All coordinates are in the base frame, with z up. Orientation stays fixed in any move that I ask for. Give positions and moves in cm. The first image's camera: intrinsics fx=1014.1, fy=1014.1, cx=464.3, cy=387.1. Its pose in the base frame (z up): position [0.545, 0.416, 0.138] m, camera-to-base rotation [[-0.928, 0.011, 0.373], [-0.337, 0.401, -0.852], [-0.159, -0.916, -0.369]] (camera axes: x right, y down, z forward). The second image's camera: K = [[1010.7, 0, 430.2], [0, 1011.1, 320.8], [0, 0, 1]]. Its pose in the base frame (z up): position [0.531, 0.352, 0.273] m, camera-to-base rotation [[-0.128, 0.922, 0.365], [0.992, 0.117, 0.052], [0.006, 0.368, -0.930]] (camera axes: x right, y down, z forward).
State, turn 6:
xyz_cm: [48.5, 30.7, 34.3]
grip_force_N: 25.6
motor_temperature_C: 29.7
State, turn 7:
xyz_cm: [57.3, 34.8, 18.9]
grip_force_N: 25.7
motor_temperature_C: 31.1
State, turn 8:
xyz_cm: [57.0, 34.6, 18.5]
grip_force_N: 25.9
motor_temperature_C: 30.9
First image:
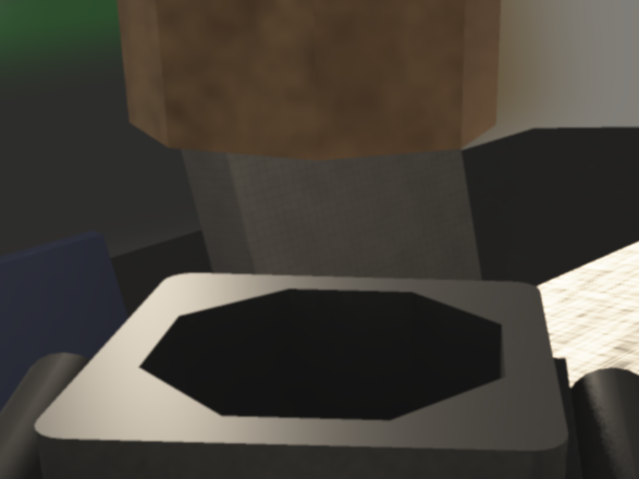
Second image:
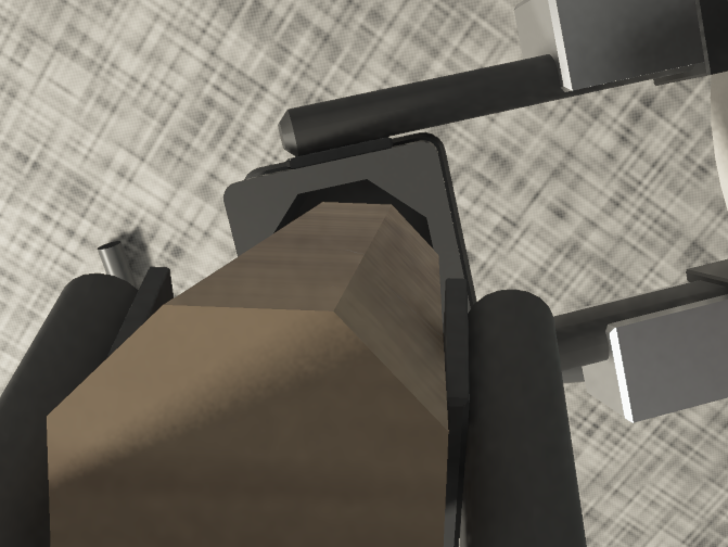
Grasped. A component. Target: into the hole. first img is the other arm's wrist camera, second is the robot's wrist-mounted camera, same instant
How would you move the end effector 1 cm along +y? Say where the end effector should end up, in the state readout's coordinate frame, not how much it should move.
[57.0, 35.6, 18.5]
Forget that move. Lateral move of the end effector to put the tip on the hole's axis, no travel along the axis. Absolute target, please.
[57.0, 34.4, 18.5]
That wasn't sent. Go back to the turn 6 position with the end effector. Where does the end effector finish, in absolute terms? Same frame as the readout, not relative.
[48.5, 30.7, 34.3]
